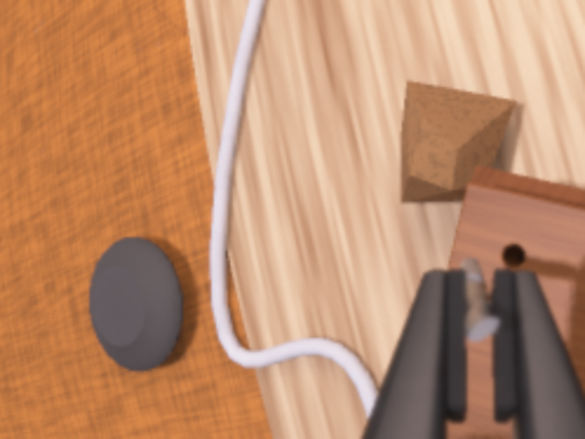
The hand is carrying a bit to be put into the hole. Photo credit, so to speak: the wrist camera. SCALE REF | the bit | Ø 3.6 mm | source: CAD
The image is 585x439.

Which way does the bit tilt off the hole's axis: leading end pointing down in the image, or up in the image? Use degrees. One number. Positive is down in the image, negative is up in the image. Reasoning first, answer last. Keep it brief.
Leading end at (470, 266)
50 mm back along its center line: (480, 316)
If it were straight, that would be at (335, 276)
The difference has a component of 46.5 px down in the image
At about 8.87 px/mm, that's 46.5 / 8.87 = 5.2 mm
Its rear end leans asin(5.2 / 50) = 6° that way, so its leading end points up in the image
Final answer: -6
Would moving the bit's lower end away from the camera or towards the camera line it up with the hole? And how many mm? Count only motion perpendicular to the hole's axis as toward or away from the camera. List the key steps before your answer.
Leading end at (470, 266), hole at (513, 256)
Gap along the axis ≈ 18.4 mm
Pushed straight in, it lands at (497, 265)
Its miss has a component of 16.5 px away from the camera
Scale that way ≈ 4.65 px/mm
Offset = 16.5 / 4.65 = 3.5 mm
Final answer: towards, 3.5 mm
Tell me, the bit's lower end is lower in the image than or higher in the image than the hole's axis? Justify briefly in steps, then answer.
Leading end at (470, 266), hole at (513, 256)
Gap along the axis ≈ 18.4 mm
Pushed straight in, it lands at (497, 265)
Its miss has a component of 8.0 px down in the image
Scale that way ≈ 4.81 px/mm
Offset = 8.0 / 4.81 = 1.7 mm
Final answer: lower
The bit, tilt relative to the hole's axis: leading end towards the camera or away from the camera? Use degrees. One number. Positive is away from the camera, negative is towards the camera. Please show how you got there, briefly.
Leading end at (470, 266)
50 mm back along its center line: (480, 316)
If it were straight, that would be at (335, 276)
The difference has a component of 132.7 px towards the camera
At about 8.13 px/mm, that's 132.7 / 8.13 = 16.3 mm
Its rear end leans asin(16.3 / 50) = 19° that way, so its leading end points away from the camera
Final answer: 19
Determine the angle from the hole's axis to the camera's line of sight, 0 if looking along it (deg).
14°
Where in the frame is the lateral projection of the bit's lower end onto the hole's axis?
(488, 256)
